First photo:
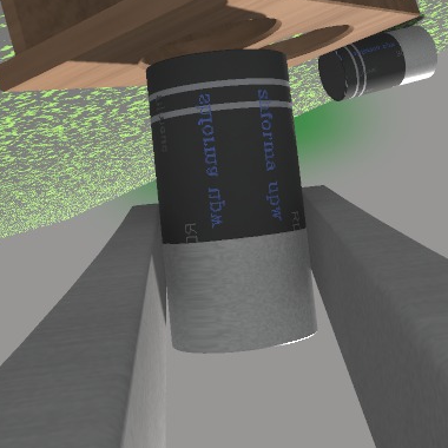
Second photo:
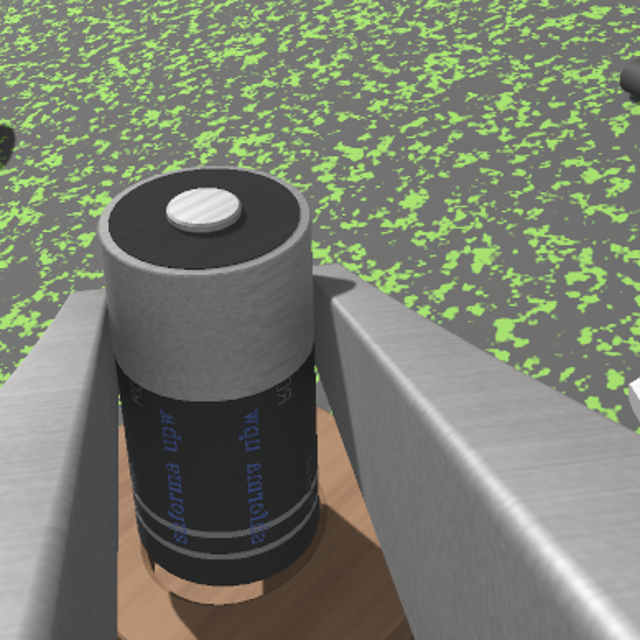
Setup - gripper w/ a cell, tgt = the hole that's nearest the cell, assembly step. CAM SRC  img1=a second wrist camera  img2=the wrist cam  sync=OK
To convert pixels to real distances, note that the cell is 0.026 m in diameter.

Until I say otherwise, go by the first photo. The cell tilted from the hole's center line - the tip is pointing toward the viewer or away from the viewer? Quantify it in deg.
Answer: 0°
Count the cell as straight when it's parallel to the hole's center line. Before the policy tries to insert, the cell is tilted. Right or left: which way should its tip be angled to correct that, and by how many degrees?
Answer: Left, 11 degrees
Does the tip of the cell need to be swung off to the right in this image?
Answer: No.
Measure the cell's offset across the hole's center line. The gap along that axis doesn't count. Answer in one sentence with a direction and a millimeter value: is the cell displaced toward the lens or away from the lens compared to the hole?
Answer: It is displaced 2 mm toward the lens.
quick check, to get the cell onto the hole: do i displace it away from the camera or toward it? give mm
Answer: away from the camera, 2 mm
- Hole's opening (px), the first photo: [210, 45]
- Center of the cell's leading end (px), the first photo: [216, 62]
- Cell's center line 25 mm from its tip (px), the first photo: [230, 198]
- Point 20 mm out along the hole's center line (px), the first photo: [241, 147]
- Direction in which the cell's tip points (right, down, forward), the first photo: [-0.11, -0.99, 0.10]
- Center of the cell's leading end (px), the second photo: [228, 514]
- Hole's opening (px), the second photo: [232, 522]
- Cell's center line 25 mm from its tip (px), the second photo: [217, 376]
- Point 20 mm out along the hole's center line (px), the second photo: [198, 423]
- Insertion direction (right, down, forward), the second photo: [0.24, 0.84, 0.49]
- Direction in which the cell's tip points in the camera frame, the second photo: [0.06, 0.88, 0.47]
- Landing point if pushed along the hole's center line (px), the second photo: [234, 532]
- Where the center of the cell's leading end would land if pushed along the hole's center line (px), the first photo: [210, 43]
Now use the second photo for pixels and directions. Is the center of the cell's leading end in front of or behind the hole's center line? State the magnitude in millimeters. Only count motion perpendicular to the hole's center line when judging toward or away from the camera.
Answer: 2 mm in front
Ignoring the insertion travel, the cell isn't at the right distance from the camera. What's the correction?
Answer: Move it farther from the camera.
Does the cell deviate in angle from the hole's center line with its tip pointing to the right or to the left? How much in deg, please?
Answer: 11° left
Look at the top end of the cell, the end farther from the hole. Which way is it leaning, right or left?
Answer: Right
